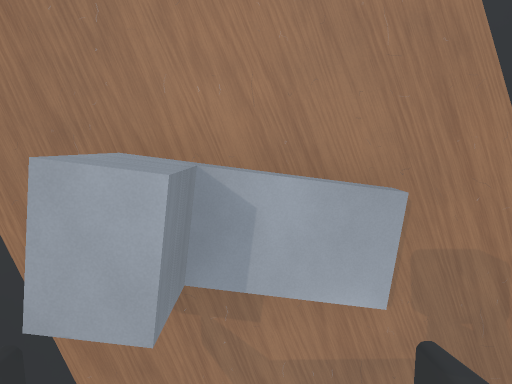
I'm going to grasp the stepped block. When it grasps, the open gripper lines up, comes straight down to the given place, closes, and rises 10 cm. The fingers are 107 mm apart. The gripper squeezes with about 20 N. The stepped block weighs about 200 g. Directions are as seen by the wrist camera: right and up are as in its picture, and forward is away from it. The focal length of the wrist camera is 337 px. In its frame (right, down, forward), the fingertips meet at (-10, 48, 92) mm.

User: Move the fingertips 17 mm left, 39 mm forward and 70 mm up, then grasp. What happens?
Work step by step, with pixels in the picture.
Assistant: Open fingertips: (48, 136) and (324, 133)
Their height above the table: 29 mm
Way in: clear.
The fingers overlap it by 35 mm from their tips.
They only catch its edge, so the first finger pushes it aside.
Answer: A finger catches its edge, and pushes it aside.

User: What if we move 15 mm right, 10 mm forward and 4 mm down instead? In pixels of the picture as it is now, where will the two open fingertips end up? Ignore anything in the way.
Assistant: (96, 363) and (448, 360)

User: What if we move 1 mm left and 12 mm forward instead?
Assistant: (46, 348) and (392, 345)

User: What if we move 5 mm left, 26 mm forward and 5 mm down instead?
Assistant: (60, 343) and (366, 340)
